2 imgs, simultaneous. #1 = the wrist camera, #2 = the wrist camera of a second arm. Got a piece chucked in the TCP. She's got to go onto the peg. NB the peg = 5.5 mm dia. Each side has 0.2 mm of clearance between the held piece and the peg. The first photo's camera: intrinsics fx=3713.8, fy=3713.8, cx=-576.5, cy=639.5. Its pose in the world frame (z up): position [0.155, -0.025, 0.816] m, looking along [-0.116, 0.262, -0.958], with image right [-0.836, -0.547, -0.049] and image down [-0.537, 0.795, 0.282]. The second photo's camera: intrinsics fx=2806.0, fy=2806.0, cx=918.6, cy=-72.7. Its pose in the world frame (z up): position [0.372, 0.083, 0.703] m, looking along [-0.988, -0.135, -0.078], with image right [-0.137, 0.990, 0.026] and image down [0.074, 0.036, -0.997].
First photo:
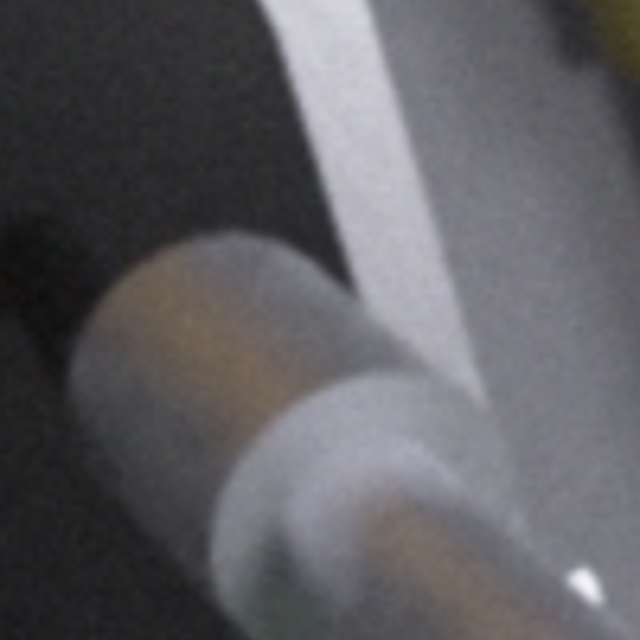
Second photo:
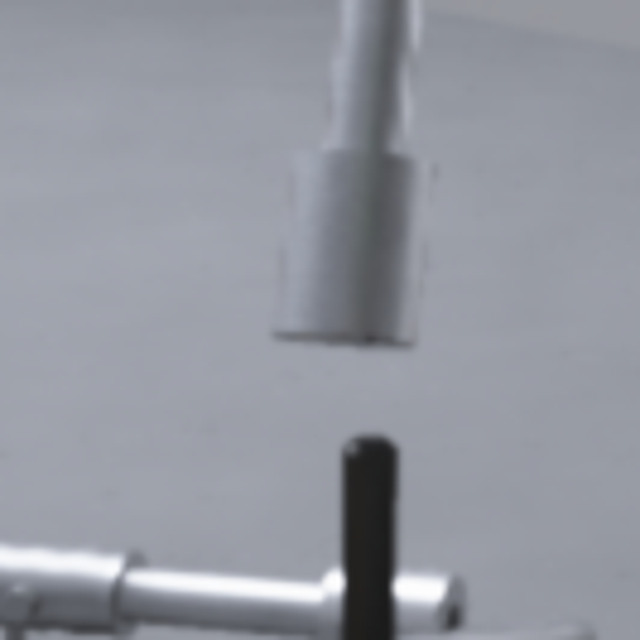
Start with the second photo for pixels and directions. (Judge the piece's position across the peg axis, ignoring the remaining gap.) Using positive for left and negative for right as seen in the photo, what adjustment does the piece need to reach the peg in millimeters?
-2.7 mm
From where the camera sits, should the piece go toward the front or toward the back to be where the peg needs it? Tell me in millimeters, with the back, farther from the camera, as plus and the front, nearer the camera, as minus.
-2.9 mm
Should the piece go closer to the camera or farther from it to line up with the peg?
Closer
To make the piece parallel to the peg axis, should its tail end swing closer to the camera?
Yes
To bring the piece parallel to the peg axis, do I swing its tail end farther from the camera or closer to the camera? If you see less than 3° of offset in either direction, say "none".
Closer
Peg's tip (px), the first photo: [106, 370]
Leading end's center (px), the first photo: [205, 372]
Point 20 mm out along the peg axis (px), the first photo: [162, 463]
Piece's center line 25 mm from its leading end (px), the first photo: [433, 588]
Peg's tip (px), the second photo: [370, 440]
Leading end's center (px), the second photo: [343, 342]
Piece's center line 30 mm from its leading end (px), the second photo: [376, 43]
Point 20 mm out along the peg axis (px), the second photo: [372, 238]
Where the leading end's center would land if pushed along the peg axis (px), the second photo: [342, 433]
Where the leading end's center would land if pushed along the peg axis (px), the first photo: [178, 334]
